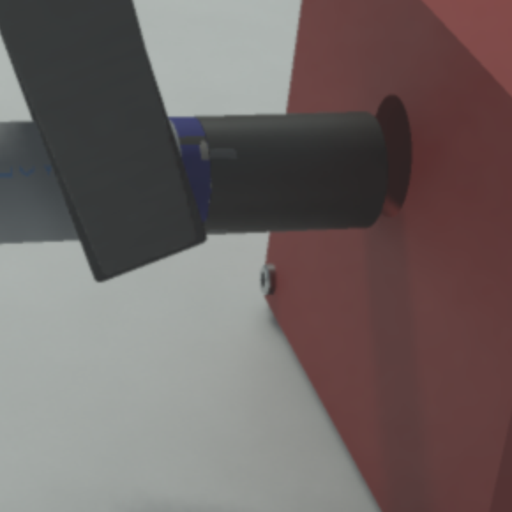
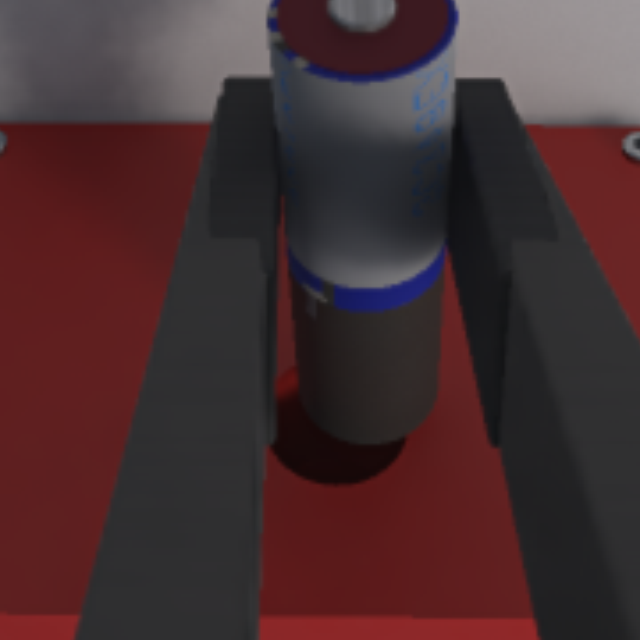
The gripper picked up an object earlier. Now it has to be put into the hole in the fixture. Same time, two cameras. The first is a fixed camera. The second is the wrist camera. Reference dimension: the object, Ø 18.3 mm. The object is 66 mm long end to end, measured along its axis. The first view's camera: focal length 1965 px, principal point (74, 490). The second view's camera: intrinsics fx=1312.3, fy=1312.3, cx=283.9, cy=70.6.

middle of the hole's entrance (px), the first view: (390, 156)
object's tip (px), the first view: (367, 169)
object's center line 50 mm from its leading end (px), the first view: (59, 181)
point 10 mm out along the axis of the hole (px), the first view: (328, 157)
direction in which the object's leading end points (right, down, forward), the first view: [0.97, -0.07, 0.23]
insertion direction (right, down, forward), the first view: [0.98, -0.04, 0.19]
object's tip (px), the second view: (368, 382)
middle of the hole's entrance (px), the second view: (335, 417)
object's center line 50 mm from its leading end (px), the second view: (363, 119)
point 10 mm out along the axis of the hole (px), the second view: (337, 375)
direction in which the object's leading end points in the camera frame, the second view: [0.05, 0.71, 0.70]
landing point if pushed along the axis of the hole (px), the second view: (367, 389)
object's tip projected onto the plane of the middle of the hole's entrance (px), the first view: (377, 169)
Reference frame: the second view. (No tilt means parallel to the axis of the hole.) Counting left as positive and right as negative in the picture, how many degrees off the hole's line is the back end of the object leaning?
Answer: 3°
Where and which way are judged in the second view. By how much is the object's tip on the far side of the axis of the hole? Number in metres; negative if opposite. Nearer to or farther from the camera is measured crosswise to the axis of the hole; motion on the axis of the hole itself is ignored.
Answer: 0.0045
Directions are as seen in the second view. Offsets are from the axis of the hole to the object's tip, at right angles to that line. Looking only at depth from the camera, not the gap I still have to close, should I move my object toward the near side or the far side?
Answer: Toward the near side.
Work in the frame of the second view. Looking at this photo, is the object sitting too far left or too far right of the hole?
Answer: It's sitting too far right.
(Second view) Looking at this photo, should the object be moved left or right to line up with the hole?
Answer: It should be moved left.
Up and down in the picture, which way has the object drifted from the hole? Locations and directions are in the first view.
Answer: Down
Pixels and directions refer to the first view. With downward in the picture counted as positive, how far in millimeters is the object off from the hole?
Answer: +2.0 mm
